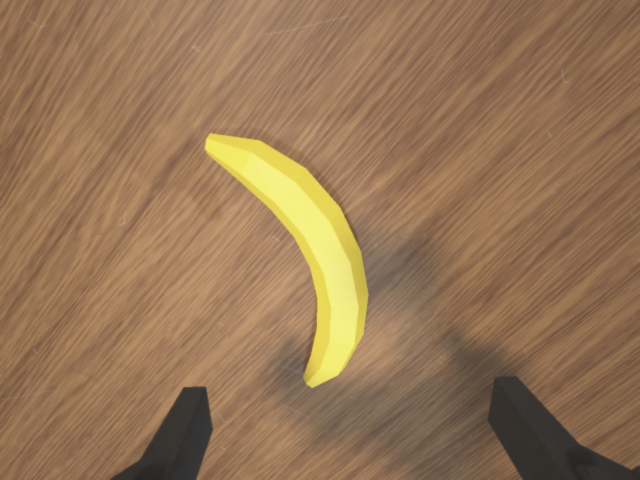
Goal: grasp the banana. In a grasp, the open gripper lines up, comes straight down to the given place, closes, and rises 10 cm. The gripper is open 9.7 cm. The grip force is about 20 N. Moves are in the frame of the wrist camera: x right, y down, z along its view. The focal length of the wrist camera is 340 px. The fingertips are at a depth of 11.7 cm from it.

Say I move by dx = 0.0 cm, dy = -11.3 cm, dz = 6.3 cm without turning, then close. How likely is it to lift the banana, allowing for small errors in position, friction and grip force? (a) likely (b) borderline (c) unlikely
c

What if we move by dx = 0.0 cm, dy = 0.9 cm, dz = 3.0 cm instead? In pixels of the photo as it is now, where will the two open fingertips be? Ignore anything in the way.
[232, 394] and [456, 387]

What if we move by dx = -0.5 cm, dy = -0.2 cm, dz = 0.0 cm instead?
[195, 404] and [476, 394]

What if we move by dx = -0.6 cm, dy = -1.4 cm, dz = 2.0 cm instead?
[210, 349] and [450, 342]

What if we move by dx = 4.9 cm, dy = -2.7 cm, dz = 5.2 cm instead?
[342, 301] and [537, 295]
